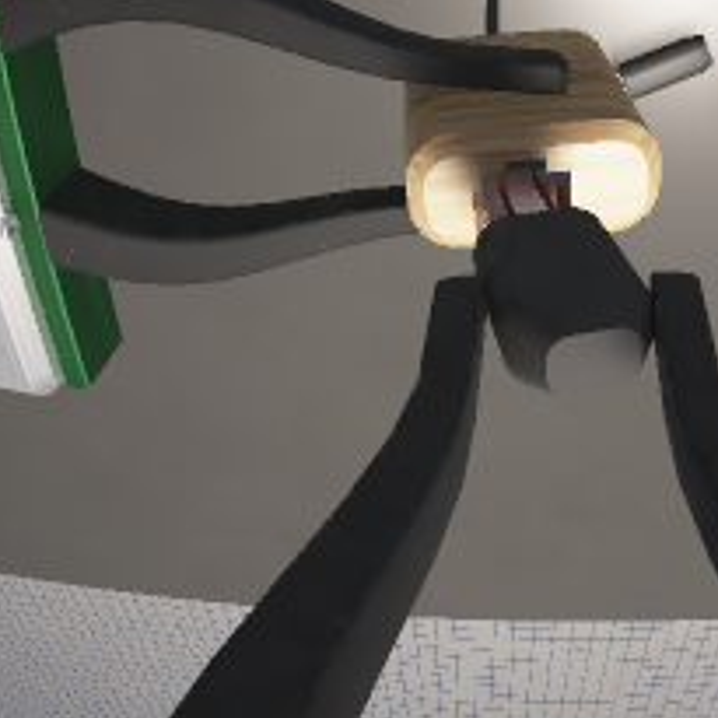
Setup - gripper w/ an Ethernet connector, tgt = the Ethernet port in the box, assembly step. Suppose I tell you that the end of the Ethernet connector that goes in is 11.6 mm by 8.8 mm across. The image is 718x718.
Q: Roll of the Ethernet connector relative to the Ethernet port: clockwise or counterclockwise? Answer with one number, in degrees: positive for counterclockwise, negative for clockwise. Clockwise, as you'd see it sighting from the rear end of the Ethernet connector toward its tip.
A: 0
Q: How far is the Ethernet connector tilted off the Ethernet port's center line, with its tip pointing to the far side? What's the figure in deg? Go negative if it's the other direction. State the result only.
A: 5
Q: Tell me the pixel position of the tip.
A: x=515, y=207
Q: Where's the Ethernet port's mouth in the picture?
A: x=527, y=197
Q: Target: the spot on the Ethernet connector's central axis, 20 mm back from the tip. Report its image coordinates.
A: x=549, y=273
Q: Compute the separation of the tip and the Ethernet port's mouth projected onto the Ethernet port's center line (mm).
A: 2
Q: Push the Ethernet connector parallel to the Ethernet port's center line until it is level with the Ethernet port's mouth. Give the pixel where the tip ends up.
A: x=513, y=198
